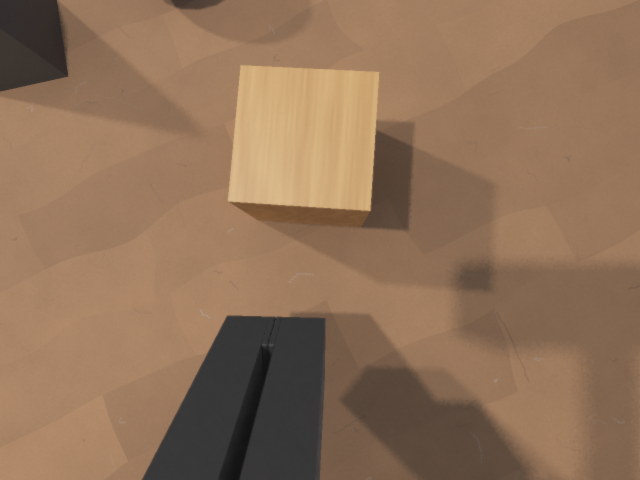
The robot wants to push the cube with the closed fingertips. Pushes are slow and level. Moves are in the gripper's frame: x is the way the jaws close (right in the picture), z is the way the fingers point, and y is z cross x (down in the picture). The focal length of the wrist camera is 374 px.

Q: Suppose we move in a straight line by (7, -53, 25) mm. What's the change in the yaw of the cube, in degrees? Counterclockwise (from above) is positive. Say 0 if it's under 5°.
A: 0
